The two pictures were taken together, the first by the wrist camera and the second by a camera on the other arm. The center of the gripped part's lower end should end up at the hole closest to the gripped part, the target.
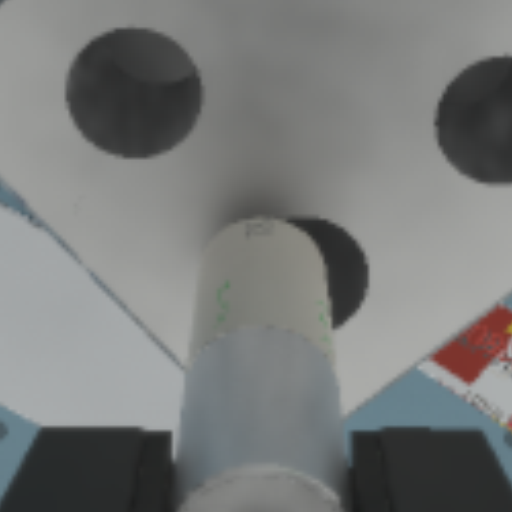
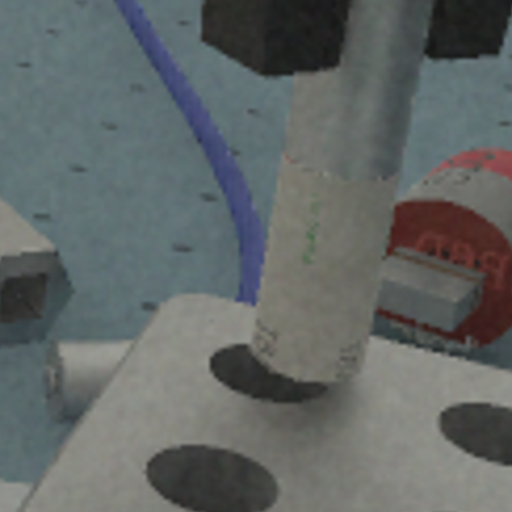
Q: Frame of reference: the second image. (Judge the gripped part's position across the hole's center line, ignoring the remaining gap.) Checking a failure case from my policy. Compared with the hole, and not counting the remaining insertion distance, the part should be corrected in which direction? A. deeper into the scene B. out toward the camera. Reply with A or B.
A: B

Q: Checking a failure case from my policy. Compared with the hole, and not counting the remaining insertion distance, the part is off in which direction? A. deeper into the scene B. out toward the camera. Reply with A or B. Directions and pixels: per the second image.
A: A

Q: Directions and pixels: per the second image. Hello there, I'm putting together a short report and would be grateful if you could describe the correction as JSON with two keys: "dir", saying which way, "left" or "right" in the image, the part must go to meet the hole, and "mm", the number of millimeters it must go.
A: {"dir": "left", "mm": 4.2}

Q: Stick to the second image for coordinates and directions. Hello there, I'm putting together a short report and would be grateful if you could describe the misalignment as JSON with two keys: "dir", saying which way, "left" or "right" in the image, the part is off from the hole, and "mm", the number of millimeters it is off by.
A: {"dir": "right", "mm": 4.2}

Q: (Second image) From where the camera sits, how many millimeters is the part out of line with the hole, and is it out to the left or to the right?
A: 4.2 mm, to the right
